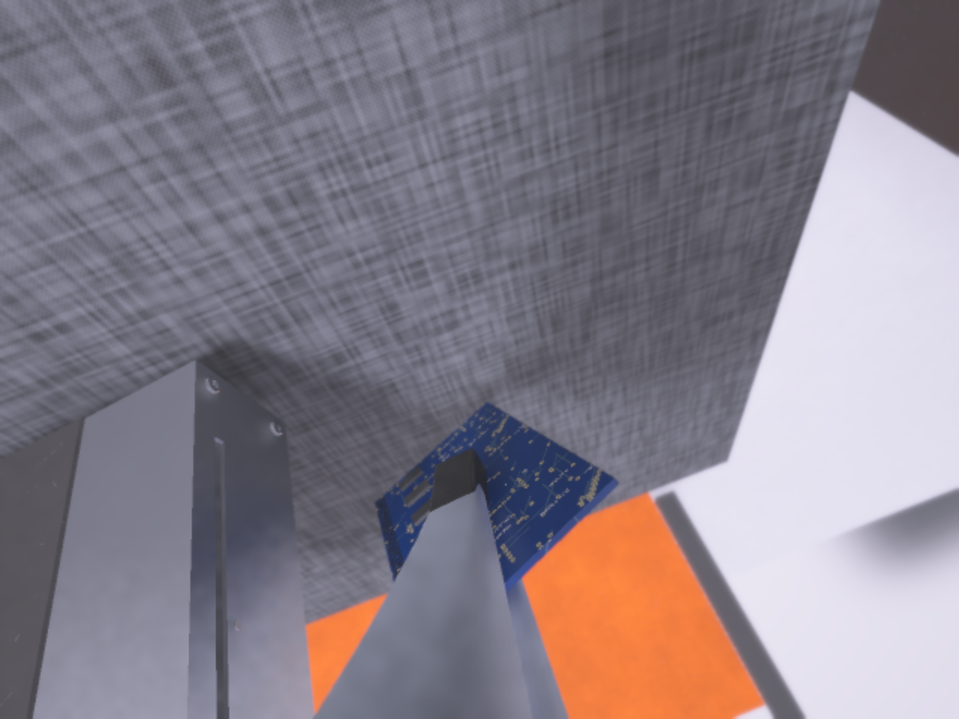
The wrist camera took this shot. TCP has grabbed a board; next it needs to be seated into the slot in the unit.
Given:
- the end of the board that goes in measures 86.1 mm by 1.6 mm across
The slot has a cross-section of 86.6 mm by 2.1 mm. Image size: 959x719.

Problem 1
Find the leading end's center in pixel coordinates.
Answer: (390, 563)

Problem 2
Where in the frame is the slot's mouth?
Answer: (221, 621)

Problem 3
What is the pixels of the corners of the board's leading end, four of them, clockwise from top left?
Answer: (374, 504), (378, 508), (417, 668), (412, 663)

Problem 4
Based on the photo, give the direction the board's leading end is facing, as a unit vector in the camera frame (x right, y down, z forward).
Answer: [-0.74, 0.65, -0.14]

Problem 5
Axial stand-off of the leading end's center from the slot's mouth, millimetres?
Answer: 23 mm

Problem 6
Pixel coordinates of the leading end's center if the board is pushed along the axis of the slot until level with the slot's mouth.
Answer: (308, 601)

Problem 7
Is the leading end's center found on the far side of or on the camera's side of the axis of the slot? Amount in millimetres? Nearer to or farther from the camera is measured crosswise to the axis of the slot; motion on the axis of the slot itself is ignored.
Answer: Far side, 32 mm

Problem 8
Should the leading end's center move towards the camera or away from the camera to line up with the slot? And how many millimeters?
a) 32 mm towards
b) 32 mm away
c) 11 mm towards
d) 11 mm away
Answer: a

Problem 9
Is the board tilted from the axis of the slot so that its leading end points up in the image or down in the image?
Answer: Down

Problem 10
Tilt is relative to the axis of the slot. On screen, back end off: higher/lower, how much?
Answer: Higher, 17°

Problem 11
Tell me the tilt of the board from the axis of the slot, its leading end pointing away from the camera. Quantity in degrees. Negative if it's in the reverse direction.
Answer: -10

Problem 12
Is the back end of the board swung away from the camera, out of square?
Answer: Yes

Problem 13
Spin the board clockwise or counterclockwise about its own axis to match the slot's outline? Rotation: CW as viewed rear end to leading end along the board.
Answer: Counterclockwise

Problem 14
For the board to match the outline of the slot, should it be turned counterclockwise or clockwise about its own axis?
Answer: Counterclockwise

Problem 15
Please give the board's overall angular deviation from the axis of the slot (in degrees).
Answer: 20 degrees
